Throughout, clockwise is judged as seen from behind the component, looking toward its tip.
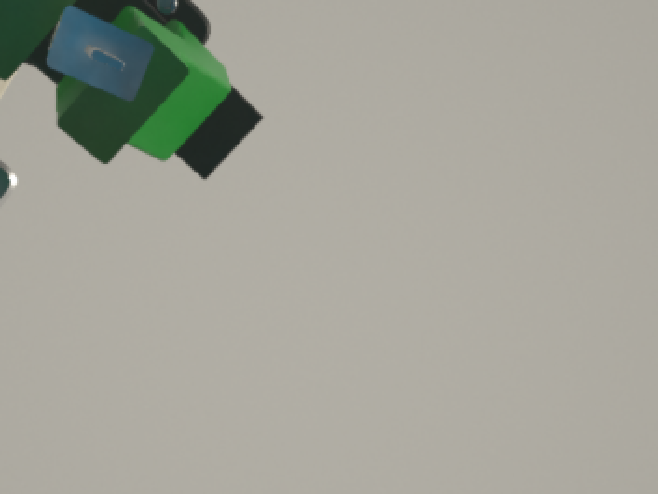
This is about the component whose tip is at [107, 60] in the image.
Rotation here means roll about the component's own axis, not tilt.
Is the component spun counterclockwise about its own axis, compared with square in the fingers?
no
